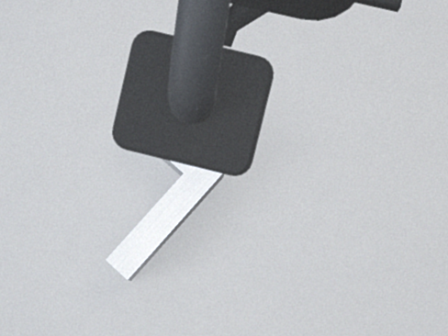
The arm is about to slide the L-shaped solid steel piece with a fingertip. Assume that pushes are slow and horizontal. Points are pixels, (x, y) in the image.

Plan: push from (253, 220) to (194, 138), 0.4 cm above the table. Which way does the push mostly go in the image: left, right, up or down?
up

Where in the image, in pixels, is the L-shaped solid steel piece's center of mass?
(166, 190)

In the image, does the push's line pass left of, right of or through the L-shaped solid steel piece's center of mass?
Right of it

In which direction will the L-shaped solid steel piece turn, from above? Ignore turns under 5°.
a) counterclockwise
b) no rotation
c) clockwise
a
